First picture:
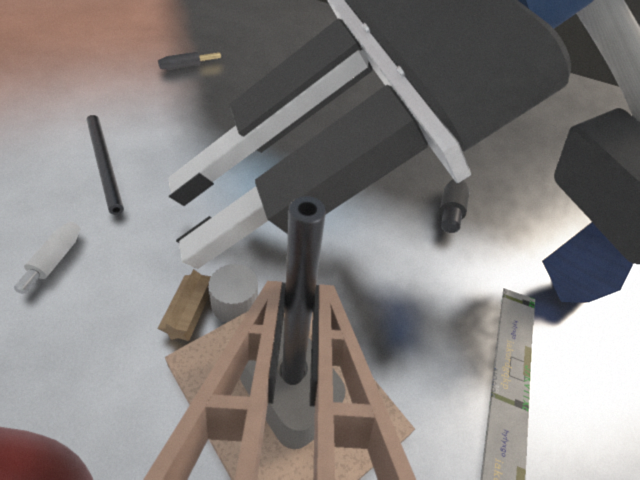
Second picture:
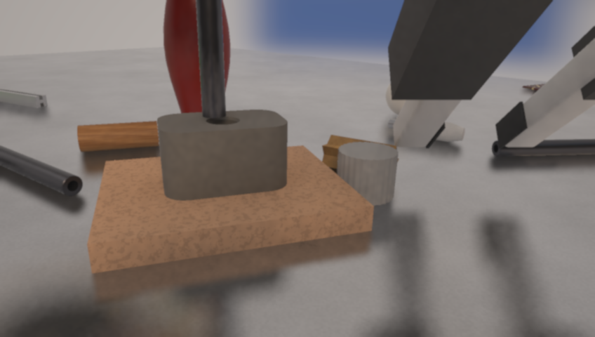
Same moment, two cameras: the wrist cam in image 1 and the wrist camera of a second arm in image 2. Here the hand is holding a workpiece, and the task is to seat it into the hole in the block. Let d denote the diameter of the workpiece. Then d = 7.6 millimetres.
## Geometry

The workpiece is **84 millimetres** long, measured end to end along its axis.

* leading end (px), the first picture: (292, 374)
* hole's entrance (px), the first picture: (292, 367)
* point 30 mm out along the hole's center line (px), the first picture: (299, 325)
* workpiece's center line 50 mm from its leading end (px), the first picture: (299, 298)
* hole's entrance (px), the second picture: (223, 120)
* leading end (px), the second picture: (214, 115)
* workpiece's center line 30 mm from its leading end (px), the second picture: (209, 17)
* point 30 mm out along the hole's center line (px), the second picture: (219, 22)
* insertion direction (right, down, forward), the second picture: [-0.02, 0.94, 0.35]
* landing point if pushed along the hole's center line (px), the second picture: (214, 119)
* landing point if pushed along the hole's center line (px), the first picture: (292, 376)

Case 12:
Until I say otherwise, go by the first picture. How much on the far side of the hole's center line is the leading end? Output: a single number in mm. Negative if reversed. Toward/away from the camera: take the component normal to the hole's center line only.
-3.1

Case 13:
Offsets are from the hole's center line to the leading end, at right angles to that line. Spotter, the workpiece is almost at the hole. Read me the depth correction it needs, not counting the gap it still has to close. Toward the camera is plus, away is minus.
-3.1 mm

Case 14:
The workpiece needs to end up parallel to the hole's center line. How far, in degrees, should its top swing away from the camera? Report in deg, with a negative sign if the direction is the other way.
1.3
